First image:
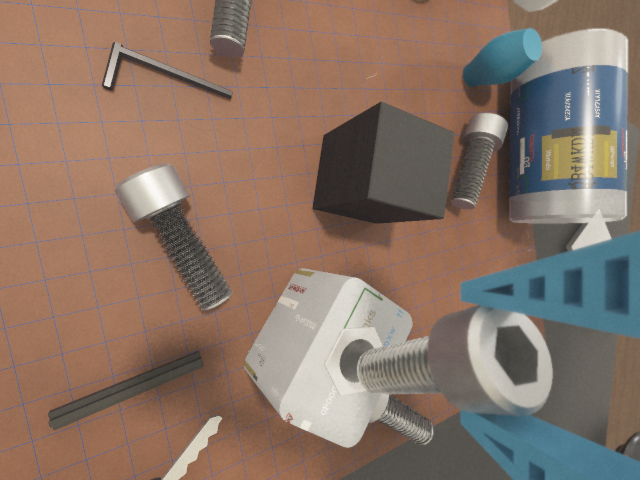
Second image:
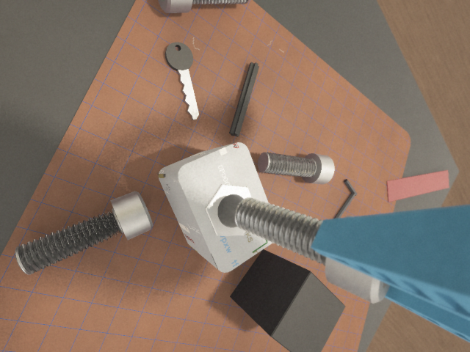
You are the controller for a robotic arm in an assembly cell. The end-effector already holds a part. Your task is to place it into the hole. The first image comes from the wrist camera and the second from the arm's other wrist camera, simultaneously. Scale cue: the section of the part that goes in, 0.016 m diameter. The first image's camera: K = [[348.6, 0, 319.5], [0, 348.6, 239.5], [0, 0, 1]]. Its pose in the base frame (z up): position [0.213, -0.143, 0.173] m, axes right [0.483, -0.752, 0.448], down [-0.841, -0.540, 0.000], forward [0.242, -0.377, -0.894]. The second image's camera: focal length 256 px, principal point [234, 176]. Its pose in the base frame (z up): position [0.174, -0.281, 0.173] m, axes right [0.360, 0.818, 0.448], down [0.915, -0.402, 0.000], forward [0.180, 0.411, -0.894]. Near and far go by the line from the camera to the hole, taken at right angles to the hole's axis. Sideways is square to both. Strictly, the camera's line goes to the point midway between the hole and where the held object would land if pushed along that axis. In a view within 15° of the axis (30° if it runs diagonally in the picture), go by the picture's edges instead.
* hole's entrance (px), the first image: [358, 360]
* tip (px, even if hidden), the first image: [374, 371]
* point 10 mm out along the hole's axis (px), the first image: [372, 368]
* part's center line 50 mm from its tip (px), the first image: [476, 358]
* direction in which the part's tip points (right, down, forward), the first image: [-0.39, 0.38, 0.84]
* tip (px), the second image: [245, 212]
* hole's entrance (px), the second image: [233, 210]
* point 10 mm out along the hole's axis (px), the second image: [242, 213]
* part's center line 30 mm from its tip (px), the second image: [300, 233]
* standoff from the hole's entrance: 12 mm
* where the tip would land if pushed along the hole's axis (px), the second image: [233, 209]
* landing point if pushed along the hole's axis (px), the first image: [356, 361]
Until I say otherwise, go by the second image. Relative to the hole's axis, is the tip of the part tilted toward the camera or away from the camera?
toward
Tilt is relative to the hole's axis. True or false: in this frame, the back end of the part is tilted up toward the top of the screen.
False
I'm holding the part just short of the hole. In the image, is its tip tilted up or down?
Up
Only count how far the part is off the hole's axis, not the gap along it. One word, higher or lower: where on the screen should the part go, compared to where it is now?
lower
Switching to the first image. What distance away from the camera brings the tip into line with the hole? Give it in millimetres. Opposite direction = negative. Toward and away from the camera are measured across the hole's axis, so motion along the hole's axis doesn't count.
1
